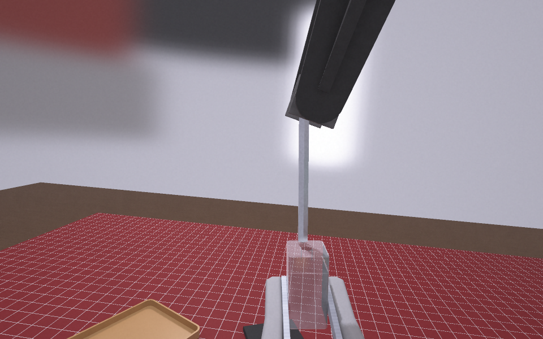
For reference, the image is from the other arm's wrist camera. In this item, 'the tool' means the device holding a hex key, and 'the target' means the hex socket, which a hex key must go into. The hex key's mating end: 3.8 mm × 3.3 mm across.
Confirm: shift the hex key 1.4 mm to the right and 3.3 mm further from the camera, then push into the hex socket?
Not yet. That move goes the wrong way. Move the hex key 1.4 mm to the right and 3.3 mm nearer to the camera. Then slide it straight in.

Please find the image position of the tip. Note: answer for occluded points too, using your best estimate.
(302, 240)

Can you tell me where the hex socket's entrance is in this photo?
(306, 247)

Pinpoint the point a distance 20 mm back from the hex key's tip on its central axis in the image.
(303, 185)

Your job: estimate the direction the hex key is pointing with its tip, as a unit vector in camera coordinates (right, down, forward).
[0.00, 0.99, 0.14]

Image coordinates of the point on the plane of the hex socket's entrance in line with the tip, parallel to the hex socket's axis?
(302, 243)
